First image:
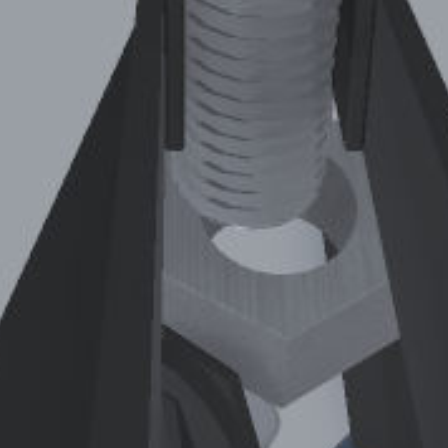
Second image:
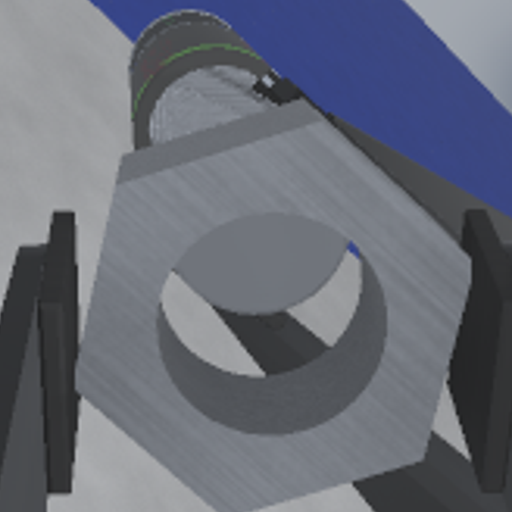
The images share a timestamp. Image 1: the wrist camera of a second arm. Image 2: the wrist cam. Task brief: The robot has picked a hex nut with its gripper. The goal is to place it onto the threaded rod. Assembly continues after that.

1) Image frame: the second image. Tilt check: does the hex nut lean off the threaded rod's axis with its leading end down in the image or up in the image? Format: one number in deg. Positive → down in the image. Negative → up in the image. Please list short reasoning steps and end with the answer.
Leading end at [259, 278]
20 mm back along its center line: [271, 324]
If it were straight, that would be at [278, 326]
The difference has a component of 1.5 px up in the image
At about 9.14 px/mm, that's 1.5 / 9.14 = 0.2 mm
Its tail end leans asin(0.2 / 20) = 1° that way, so its leading end points down in the image
Answer: +1
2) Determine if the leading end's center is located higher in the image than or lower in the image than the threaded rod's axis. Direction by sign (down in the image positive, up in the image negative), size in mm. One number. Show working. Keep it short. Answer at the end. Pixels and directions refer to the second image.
Leading end at [259, 278], threaded rod at [258, 224]
Gap along the axis ≈ 3.2 mm
Pushed straight on, it lands at [257, 272]
Its miss has a component of 47.8 px down in the image
Scale that way ≈ 8.03 px/mm
Offset = 47.8 / 8.03 = 6.0 mm
Answer: +6.0
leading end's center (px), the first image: [277, 203]
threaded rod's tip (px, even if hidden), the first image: [248, 168]
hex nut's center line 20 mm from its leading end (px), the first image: [272, 274]
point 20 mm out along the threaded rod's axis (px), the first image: [243, 245]
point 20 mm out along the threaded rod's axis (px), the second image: [276, 264]
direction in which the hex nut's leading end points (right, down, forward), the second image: [-0.01, -0.19, 0.98]
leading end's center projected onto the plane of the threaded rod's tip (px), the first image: [278, 190]
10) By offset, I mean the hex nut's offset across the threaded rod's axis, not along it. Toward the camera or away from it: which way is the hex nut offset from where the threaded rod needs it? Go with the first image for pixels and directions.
Toward
